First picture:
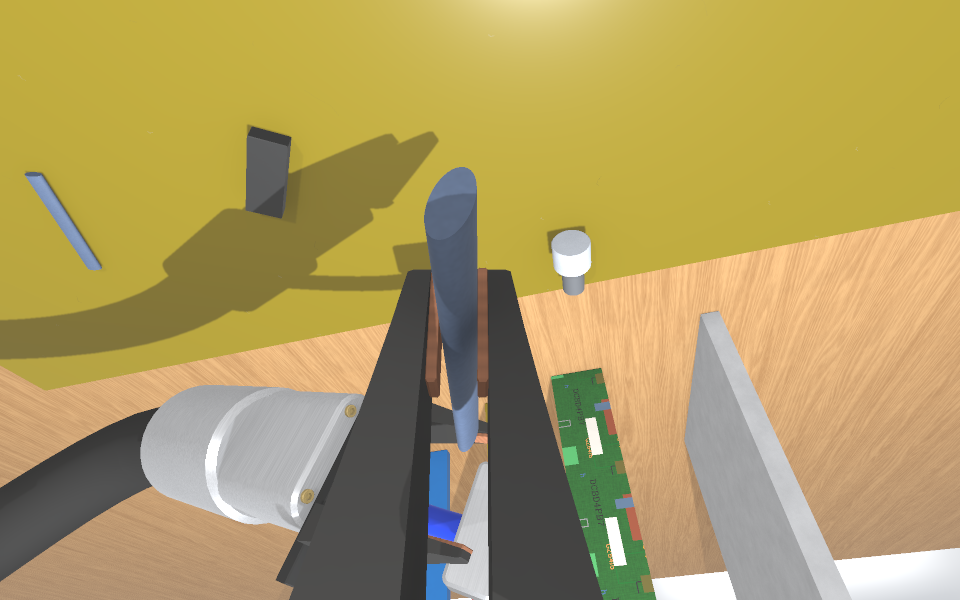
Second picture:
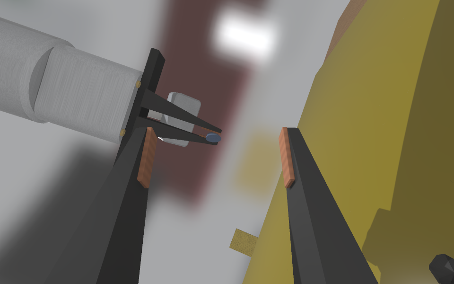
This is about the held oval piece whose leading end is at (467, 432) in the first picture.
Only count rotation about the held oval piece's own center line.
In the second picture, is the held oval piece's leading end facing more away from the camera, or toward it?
toward
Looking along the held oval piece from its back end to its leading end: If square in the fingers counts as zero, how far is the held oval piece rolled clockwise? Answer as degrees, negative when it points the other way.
15.3
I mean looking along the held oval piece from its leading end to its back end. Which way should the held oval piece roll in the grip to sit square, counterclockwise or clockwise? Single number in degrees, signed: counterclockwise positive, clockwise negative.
-15.3
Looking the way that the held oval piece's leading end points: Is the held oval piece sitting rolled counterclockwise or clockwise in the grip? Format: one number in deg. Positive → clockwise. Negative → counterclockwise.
15.3
